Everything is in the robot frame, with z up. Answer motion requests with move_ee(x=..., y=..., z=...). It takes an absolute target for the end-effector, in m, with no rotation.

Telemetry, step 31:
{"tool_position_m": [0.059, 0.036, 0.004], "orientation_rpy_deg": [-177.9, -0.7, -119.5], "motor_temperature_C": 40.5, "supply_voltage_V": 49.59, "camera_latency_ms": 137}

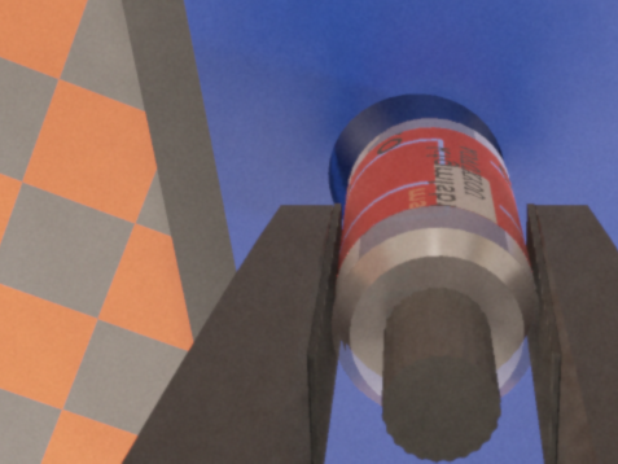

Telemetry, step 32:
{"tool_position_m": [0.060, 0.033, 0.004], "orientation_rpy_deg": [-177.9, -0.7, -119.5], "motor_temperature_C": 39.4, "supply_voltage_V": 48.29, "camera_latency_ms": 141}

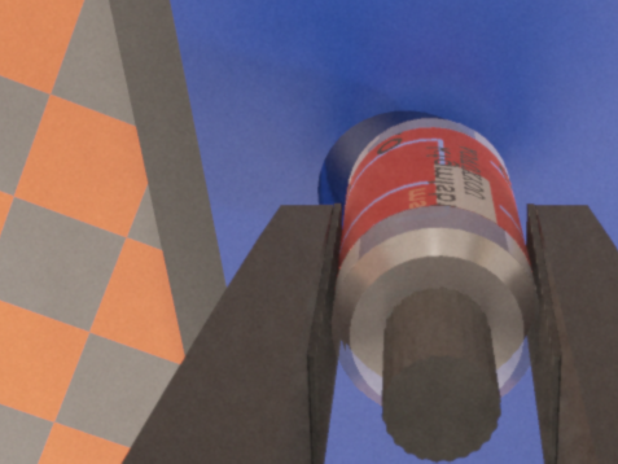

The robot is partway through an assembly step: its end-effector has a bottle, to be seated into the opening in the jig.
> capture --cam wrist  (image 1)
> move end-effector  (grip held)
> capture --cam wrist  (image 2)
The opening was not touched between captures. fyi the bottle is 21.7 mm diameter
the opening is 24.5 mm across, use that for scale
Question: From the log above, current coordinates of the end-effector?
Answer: [0.060, 0.033, 0.004]
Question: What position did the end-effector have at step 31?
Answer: [0.059, 0.036, 0.004]
